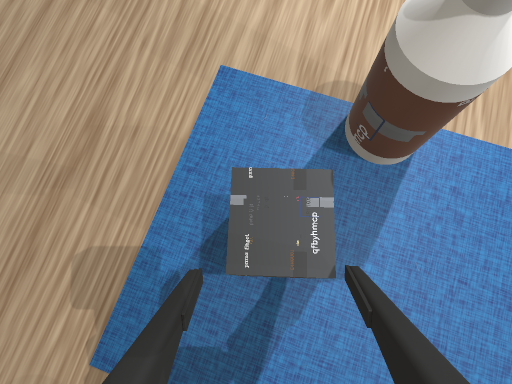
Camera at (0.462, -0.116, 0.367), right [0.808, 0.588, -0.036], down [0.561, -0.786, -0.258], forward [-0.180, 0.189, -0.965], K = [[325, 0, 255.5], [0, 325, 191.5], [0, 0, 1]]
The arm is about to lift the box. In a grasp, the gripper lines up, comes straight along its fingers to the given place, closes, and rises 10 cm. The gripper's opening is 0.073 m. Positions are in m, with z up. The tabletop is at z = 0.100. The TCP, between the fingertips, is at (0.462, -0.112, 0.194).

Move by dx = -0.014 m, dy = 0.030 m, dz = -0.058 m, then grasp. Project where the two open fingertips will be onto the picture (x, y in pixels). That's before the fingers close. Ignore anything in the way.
(228, 229) and (331, 226)

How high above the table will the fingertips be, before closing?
0.035 m

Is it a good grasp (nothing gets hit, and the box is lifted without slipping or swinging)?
Yes.
